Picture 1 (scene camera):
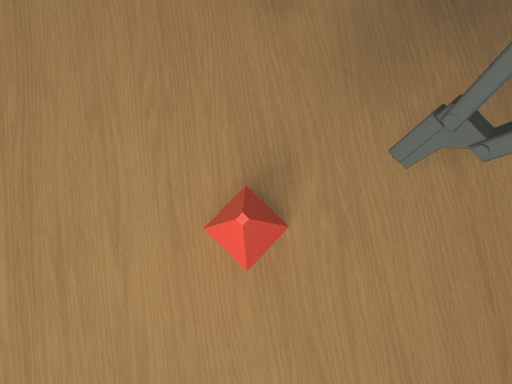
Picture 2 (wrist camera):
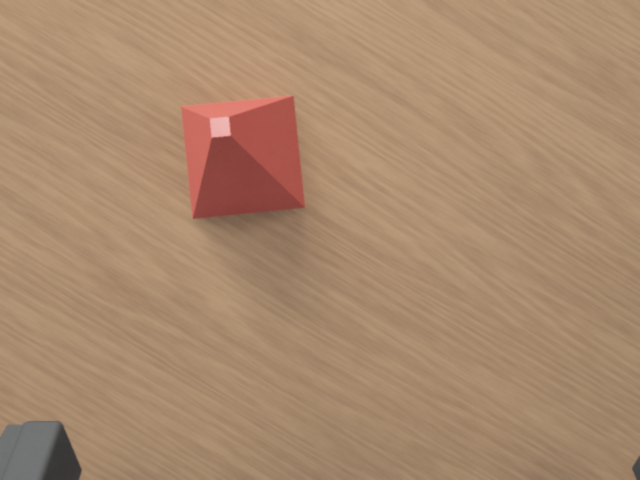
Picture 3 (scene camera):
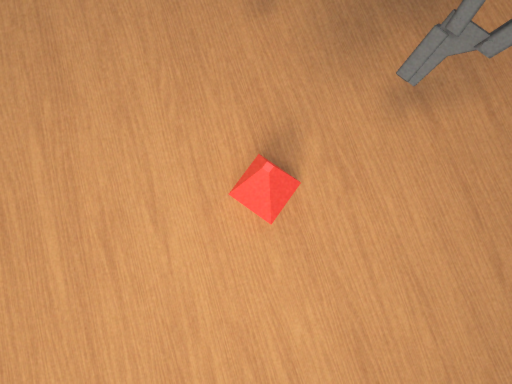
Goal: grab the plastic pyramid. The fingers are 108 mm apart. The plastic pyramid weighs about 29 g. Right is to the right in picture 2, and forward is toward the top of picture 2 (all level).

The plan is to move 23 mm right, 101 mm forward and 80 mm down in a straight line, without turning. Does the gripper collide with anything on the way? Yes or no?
Yes
